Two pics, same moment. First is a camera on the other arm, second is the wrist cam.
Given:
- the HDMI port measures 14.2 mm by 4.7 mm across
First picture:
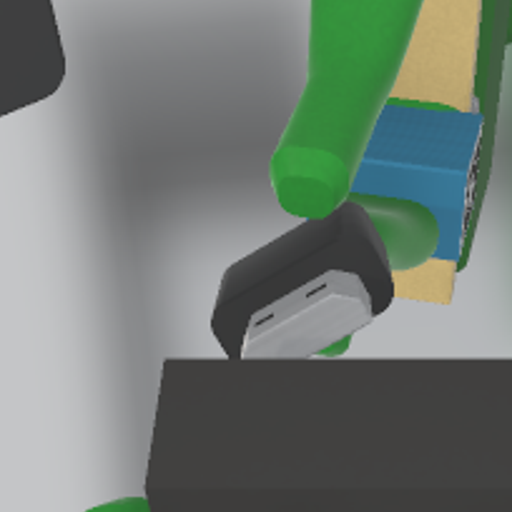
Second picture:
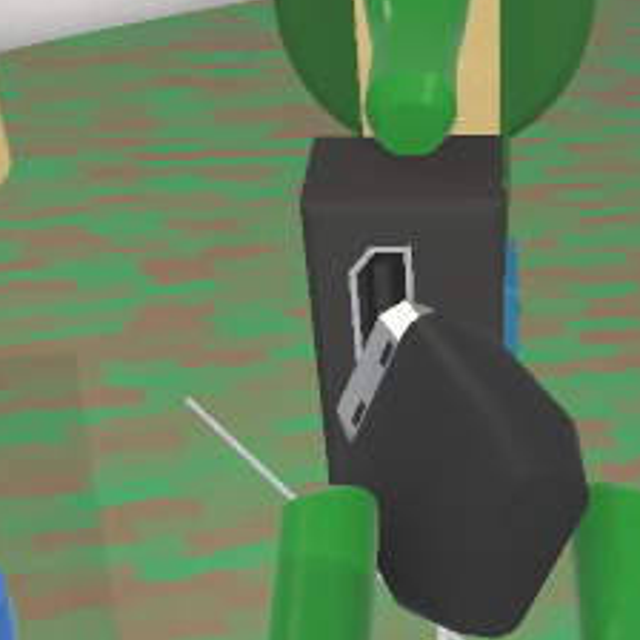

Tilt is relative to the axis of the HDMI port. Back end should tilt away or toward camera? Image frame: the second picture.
away

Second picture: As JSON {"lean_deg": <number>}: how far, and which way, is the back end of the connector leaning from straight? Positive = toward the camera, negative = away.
{"lean_deg": 5.2}

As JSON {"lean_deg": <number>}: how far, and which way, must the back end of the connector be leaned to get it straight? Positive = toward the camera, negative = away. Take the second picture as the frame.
{"lean_deg": -5.2}

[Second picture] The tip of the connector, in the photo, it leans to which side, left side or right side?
left

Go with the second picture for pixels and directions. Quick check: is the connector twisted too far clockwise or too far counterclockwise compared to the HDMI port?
clockwise
